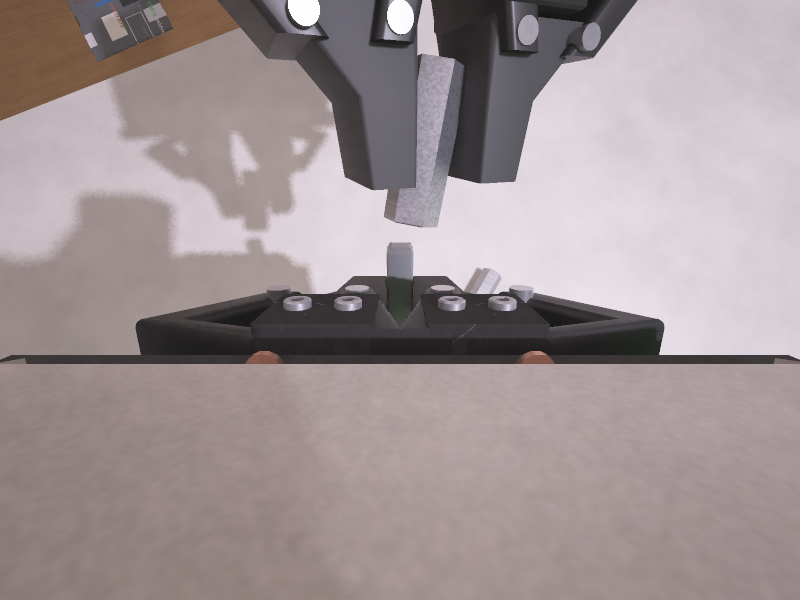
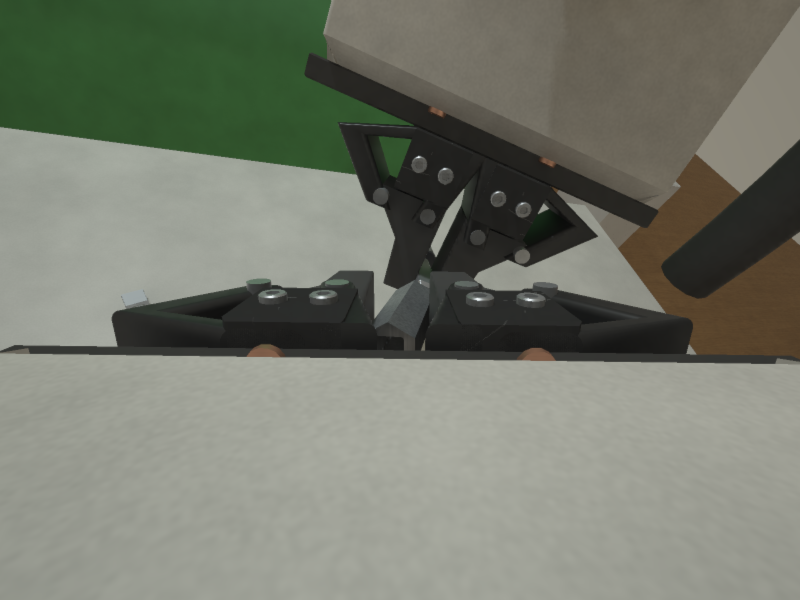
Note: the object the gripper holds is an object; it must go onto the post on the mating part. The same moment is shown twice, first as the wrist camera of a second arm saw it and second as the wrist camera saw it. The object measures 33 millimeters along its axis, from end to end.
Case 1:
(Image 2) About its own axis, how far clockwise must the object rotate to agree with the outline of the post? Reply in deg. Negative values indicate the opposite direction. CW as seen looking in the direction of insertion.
24

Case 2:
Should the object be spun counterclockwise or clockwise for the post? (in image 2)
Clockwise

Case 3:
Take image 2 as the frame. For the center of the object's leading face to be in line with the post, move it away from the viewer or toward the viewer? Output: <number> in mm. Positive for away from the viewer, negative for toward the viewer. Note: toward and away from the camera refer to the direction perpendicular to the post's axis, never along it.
-0.6

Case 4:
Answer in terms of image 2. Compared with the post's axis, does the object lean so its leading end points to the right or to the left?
right

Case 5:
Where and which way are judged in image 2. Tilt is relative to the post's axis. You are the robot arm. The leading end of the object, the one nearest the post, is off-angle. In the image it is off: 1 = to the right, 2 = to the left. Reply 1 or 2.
1

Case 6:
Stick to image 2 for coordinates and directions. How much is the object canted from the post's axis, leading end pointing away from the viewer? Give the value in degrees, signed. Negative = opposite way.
0
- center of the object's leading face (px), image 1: (410, 222)
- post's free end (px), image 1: (399, 244)
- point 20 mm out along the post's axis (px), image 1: (399, 156)
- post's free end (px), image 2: (424, 293)
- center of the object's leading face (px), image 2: (415, 301)
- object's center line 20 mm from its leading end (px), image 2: (401, 326)
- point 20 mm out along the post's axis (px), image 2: (429, 314)
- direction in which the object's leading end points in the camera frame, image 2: [0.21, -0.31, 0.93]
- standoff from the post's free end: 4.9 mm
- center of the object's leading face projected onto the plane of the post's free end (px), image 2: (414, 296)
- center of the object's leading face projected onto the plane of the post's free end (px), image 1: (410, 242)
